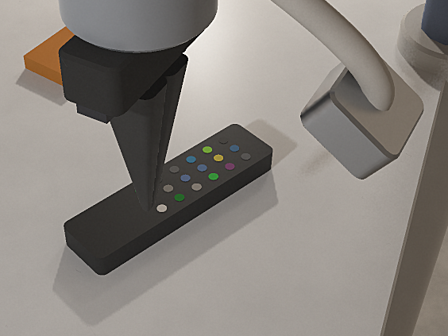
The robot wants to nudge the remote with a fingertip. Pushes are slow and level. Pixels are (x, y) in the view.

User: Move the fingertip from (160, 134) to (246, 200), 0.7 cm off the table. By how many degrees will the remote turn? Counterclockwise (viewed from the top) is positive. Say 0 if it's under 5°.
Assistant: -38
